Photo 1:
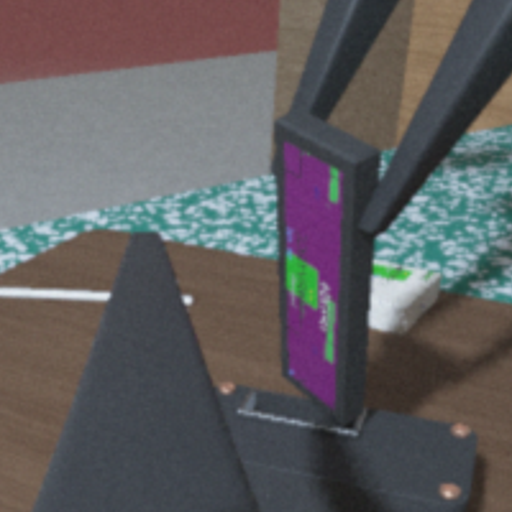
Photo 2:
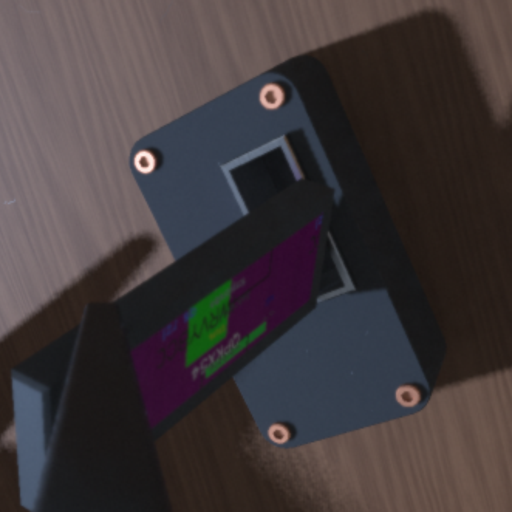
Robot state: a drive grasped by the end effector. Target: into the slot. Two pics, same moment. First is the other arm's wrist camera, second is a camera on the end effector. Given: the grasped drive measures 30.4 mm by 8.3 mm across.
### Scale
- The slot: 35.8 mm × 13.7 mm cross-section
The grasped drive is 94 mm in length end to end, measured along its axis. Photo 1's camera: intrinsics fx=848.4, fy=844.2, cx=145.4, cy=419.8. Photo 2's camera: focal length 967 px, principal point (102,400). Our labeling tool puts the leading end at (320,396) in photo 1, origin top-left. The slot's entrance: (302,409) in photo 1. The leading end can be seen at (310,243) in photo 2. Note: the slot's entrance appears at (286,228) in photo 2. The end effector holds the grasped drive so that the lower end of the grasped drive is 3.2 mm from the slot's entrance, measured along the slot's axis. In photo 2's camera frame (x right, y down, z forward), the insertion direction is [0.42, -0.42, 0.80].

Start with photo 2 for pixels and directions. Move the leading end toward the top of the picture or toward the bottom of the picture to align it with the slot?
up
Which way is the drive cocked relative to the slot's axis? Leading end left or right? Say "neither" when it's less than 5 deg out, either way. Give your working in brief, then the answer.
Leading end at (310,243)
50 mm back along its center line: (183,338)
If it were straight, that would be at (244,322)
The difference has a component of 64.4 px left
At about 5.01 px/mm, that's 64.4 / 5.01 = 12.9 mm
Its tail end leans asin(12.9 / 50) = 15° that way, so its leading end points right
So: right
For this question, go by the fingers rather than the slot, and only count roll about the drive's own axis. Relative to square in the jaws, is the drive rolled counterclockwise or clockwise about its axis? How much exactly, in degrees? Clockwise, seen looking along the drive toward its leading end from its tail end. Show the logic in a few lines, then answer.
Across its leading end, its midline runs from (298,239) to (323,248)
Square in the fingers, that would run from (298,239) to (323,248)
So it's rolled about 0°
So: 0 deg
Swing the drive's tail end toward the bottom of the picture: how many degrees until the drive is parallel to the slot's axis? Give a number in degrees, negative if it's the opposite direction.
-8
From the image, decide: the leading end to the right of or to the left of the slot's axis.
right
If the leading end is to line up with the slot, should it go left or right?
left
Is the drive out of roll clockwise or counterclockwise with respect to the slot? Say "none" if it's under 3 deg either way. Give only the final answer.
clockwise
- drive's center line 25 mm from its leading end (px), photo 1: (322,339)
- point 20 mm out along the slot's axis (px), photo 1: (307,354)
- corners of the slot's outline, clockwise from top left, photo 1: (255,390), (361,409), (353,429), (243,409)
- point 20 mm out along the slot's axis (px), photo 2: (262,254)
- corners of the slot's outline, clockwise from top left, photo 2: (228,170), (280,145), (345,286), (292,306)
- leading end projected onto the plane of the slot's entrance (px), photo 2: (314,239)
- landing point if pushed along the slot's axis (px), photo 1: (320,404)
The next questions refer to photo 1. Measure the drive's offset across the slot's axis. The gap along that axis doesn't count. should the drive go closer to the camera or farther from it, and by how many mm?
closer to the camera, 4.0 mm
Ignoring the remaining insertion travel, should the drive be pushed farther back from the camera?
No.
